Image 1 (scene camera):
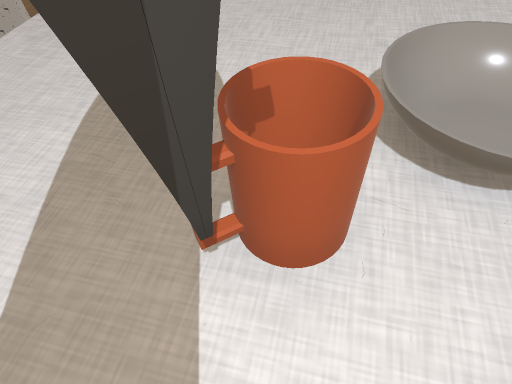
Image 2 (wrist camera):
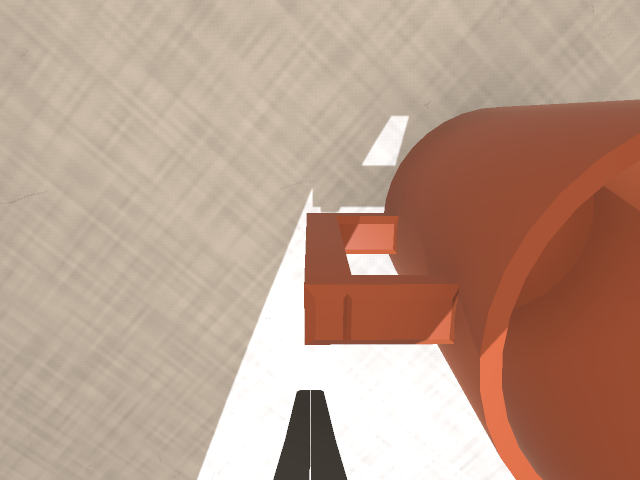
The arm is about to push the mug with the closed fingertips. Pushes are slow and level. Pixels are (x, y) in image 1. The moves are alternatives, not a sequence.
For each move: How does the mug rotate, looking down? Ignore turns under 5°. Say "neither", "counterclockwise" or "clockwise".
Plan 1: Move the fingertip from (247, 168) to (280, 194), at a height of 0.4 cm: clockwise
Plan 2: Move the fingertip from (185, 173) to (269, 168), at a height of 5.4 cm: neither
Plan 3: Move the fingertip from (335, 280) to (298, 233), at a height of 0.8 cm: neither
